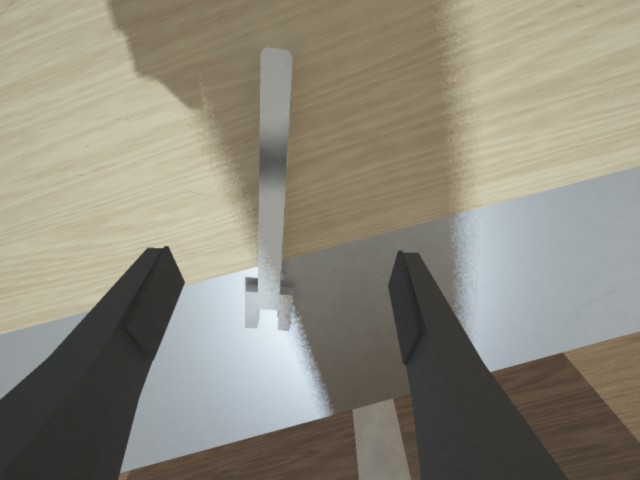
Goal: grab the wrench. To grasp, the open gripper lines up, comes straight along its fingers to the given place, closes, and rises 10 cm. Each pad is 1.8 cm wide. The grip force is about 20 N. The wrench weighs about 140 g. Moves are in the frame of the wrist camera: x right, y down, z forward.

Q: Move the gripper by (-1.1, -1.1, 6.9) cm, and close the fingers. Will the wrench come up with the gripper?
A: Yes

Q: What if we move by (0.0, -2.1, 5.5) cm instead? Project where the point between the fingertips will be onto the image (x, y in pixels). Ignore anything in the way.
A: (297, 216)

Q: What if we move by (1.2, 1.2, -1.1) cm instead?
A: (322, 309)

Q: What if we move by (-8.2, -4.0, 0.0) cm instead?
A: (33, 144)

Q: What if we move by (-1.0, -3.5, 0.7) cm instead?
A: (260, 164)
